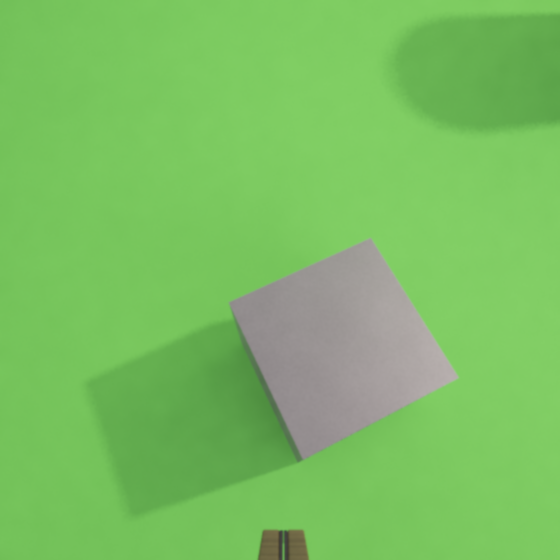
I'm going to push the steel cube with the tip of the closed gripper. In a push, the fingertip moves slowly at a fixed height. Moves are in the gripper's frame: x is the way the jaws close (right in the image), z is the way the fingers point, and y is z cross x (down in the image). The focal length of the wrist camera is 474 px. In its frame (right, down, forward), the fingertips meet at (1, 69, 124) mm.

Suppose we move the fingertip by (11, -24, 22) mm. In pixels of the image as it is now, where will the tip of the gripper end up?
(321, 416)

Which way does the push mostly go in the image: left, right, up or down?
up

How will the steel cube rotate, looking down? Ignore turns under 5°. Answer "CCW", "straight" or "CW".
straight

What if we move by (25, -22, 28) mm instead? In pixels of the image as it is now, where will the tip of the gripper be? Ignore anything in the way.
(367, 410)

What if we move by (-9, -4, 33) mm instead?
(253, 447)
